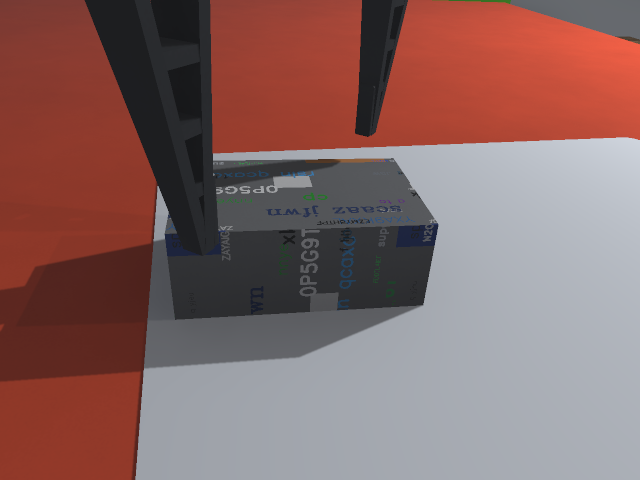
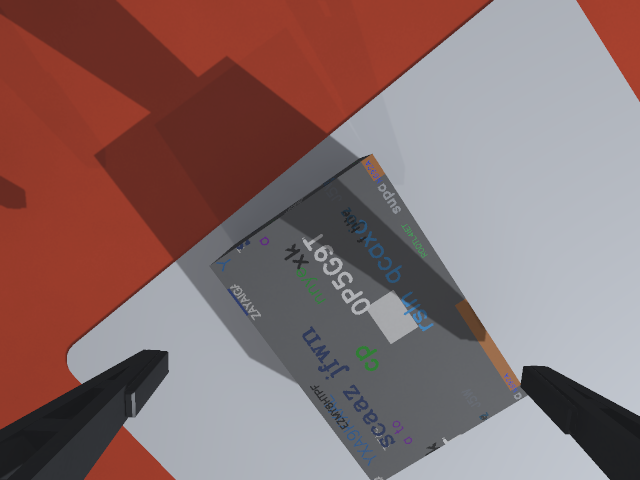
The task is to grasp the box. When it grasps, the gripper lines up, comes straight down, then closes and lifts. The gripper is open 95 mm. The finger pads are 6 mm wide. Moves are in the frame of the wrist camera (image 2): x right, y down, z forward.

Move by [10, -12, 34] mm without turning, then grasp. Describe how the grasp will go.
It's held firmly, and lifts cleanly.

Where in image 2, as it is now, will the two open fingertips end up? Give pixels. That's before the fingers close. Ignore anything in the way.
[233, 296] and [498, 308]

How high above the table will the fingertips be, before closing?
8 mm

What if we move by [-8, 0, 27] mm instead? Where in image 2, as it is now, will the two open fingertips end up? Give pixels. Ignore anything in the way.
[176, 336] and [457, 348]
